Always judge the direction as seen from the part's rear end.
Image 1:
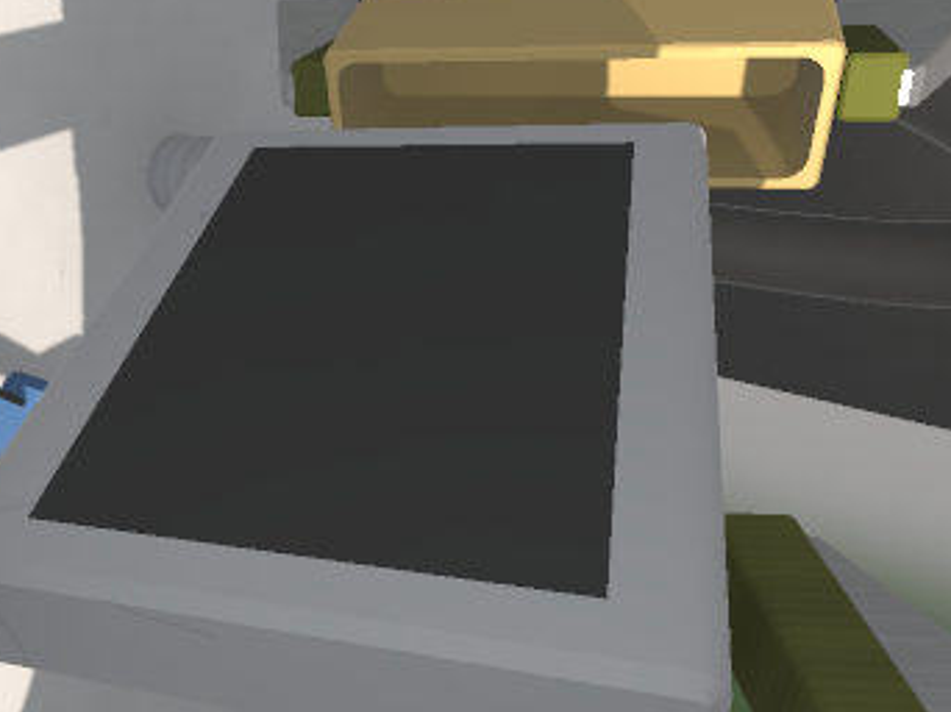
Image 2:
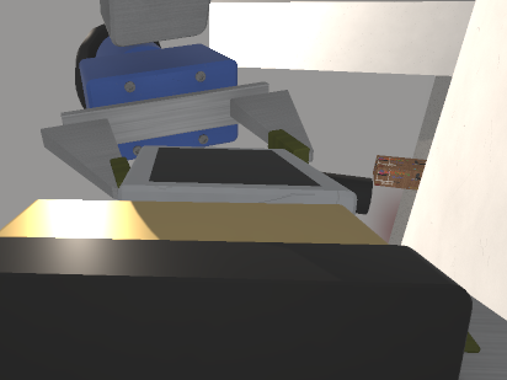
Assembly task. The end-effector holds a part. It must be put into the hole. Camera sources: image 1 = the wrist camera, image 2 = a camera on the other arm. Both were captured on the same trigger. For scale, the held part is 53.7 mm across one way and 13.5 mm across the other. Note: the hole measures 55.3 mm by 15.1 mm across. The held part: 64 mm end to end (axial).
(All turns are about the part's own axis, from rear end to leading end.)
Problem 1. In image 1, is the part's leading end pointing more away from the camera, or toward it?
away
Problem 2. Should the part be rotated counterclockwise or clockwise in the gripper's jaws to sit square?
clockwise
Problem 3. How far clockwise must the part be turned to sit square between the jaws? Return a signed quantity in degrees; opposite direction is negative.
9
